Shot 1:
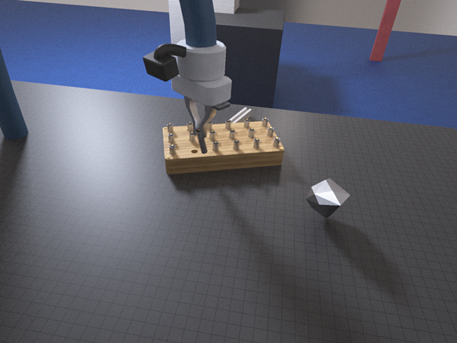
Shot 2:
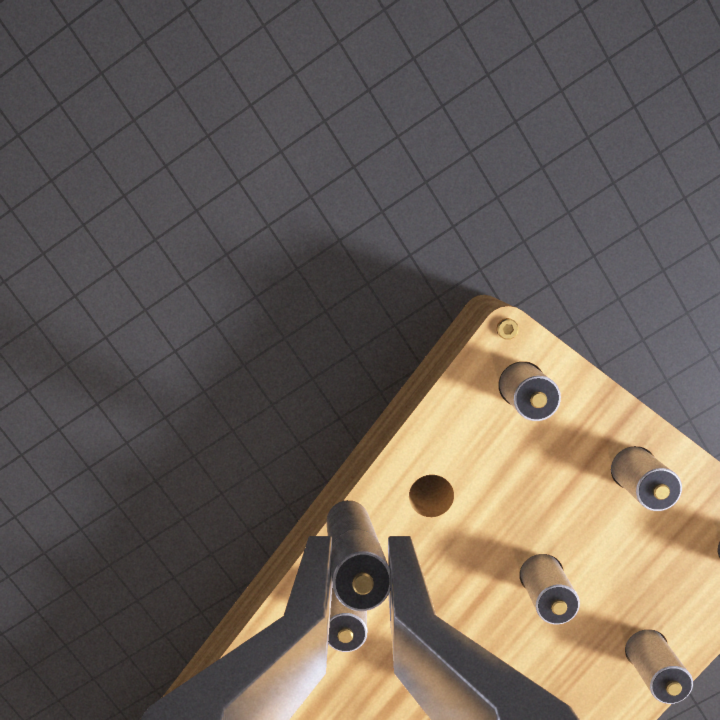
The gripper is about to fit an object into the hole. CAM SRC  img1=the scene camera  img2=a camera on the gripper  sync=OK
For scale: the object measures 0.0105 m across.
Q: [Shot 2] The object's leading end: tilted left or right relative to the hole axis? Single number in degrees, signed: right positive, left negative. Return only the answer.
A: -6
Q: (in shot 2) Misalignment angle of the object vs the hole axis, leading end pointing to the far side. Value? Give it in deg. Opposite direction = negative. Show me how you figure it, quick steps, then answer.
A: Leading end at (347, 521)
30 mm back along its center line: (356, 558)
If it were straight, that would be at (344, 588)
The difference has a component of 26.9 px to the near side
At about 4.68 px/mm, that's 26.9 / 4.68 = 5.7 mm
Its rear end leans asin(5.7 / 30) = 11° that way, so its leading end points to the far side
Answer: 11
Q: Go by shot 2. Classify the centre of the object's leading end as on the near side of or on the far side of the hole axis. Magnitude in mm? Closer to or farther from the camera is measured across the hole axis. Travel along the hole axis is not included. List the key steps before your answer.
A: Shot 2: leading end at (347, 521), hole at (431, 496)
Shot 1: leading end at (204, 151), hole at (194, 151)
Let g be the gap along the axis, d the offset away from shot 2's camera, and s the offset to the right in shot 2
s ≈ -21.3 mm
In shot 2 it looks 1.0 mm out along the axis: 0.4 g + 0.9 d + 0.15 s = 1.0
In shot 1 it looks -1.1 mm out along the axis: 0.83 g + 0.41 d + 0.37 s = -1.1
Solving: g = 7.5 mm, d = 1.3 mm
Answer: 1.3 mm to the far side
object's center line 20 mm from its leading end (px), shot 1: (202, 142)
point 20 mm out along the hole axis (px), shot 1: (194, 141)
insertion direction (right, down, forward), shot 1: [-0.04, 0.79, 0.61]
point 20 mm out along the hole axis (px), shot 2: (440, 531)
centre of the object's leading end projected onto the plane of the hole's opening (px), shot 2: (348, 508)
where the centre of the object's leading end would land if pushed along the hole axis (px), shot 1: (204, 155)
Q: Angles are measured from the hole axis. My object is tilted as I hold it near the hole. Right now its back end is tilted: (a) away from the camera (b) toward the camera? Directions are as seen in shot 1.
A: b
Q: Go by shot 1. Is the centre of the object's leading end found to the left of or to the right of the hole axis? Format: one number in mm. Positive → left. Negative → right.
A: -16.8
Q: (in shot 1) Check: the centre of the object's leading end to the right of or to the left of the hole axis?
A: right
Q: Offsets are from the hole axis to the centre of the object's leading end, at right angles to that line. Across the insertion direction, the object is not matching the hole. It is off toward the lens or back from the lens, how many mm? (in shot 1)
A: Toward the lens, 13.0 mm.
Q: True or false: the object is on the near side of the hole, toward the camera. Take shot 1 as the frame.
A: True
